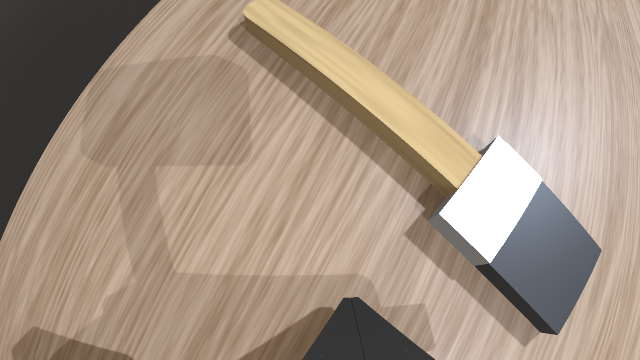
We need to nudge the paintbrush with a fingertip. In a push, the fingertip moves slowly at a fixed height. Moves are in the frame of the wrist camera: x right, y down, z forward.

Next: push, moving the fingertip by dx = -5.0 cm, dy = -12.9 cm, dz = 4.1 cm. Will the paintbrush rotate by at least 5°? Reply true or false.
false

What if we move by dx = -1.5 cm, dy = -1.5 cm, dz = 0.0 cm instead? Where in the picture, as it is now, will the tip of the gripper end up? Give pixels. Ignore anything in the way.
(303, 258)

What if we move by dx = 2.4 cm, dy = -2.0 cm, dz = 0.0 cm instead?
(425, 241)
